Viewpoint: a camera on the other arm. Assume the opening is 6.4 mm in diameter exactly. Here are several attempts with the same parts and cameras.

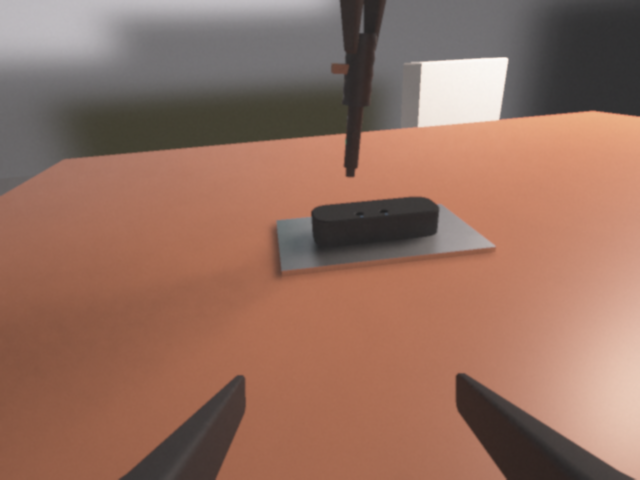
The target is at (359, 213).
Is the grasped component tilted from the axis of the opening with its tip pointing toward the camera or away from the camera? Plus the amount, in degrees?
3° away
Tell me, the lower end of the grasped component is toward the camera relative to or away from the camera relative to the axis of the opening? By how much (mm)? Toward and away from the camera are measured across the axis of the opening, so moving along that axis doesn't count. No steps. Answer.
4.7 mm toward
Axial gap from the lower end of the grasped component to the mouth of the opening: 27.8 mm

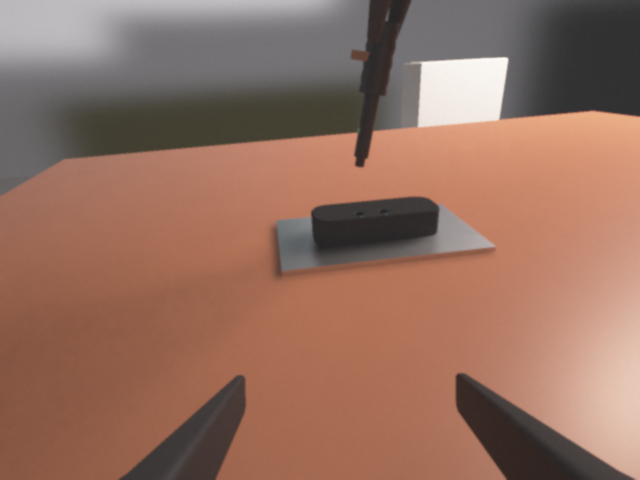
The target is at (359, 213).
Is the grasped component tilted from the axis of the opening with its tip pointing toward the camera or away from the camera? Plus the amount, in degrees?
1° away
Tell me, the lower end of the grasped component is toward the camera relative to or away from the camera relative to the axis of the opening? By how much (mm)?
2.3 mm toward
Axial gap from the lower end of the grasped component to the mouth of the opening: 33.5 mm

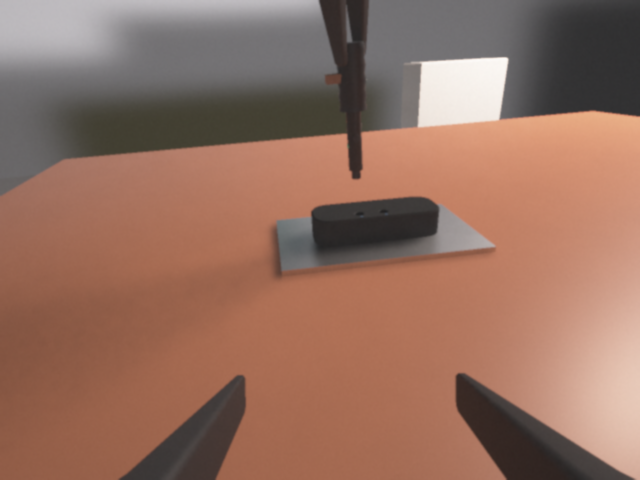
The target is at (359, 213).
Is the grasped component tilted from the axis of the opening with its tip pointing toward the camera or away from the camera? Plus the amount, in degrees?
4° away
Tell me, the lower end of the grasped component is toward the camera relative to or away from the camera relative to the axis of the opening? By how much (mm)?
4.7 mm away
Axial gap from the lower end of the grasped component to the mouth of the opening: 23.7 mm

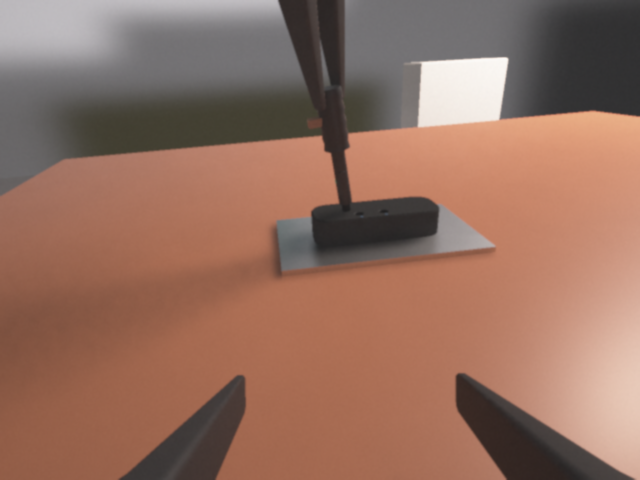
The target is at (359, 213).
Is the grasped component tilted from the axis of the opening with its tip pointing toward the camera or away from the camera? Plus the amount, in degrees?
5° away
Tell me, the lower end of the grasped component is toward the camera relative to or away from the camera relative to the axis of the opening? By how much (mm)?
5.0 mm away
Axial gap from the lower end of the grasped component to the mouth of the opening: 1.0 mm

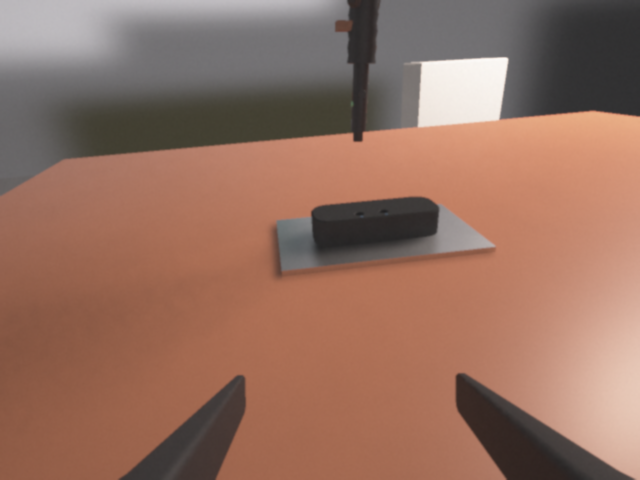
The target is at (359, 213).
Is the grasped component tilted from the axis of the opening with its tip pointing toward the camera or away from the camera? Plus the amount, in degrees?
3° toward
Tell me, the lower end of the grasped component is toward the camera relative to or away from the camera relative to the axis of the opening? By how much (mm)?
1.5 mm toward
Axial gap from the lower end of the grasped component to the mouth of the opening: 49.0 mm

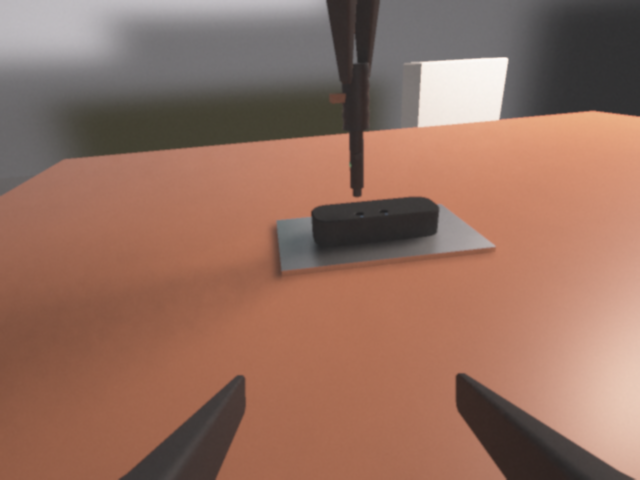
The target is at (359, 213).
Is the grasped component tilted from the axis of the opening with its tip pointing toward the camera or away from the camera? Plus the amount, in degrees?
1° away
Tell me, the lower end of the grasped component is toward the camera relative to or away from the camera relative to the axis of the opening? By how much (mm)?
1.0 mm away
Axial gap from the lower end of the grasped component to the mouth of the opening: 12.5 mm

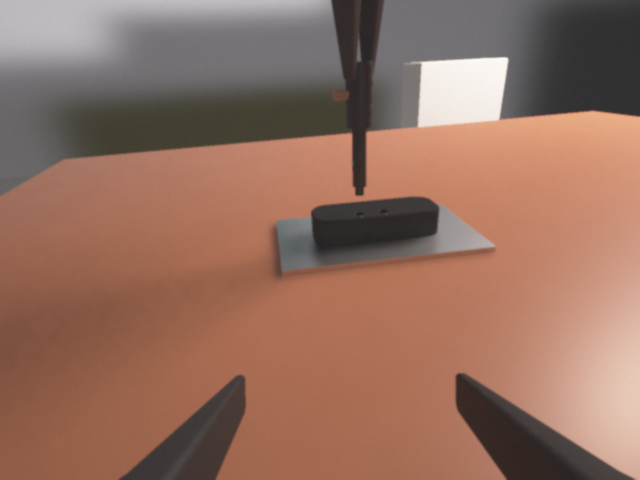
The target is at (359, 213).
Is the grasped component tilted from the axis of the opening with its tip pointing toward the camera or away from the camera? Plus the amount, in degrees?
0°
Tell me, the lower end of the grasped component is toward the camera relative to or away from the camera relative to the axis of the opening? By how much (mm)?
0.0 mm
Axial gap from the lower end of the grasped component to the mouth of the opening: 13.6 mm

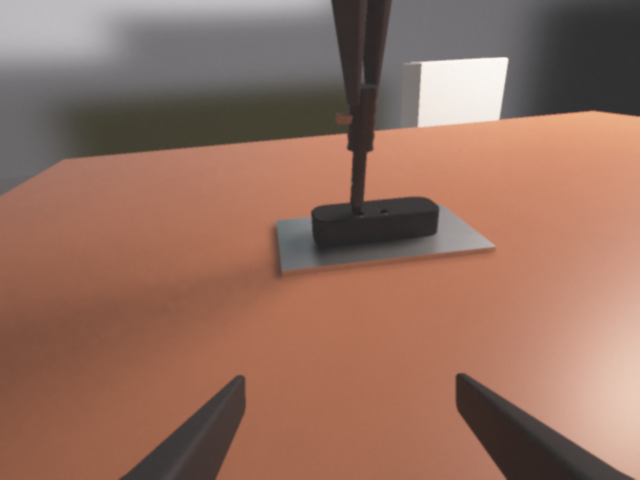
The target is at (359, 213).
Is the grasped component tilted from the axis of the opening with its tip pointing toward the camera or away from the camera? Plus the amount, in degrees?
6° away
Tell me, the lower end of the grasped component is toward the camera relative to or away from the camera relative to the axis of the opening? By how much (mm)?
0.3 mm away
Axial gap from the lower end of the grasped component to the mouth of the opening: 1.3 mm
